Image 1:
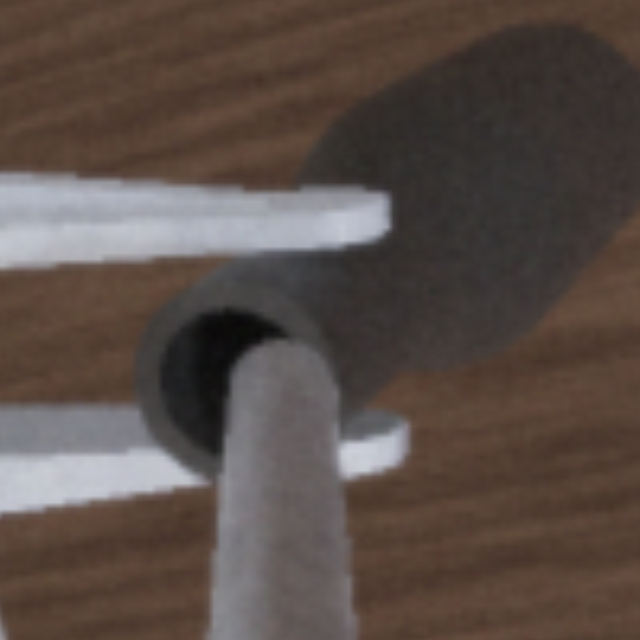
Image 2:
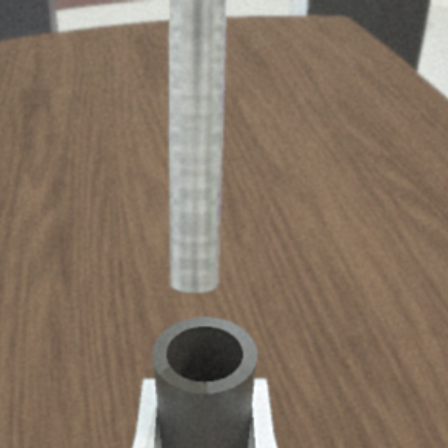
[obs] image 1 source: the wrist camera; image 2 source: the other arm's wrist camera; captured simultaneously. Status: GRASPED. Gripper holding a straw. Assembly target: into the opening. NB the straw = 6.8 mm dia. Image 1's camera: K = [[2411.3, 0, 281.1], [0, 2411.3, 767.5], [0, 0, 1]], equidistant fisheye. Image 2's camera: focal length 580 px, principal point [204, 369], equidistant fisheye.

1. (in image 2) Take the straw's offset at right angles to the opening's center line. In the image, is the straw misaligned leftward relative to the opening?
Yes
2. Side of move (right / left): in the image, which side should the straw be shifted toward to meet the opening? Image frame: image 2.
Right
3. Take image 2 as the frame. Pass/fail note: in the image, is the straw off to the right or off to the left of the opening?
Off to the left
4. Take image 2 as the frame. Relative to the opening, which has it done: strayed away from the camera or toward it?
away
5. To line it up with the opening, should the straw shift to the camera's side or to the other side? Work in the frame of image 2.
the camera's side
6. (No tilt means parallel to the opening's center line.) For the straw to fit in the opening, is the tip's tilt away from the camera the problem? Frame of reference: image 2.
No
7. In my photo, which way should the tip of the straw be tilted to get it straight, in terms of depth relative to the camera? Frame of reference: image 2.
Away from the camera
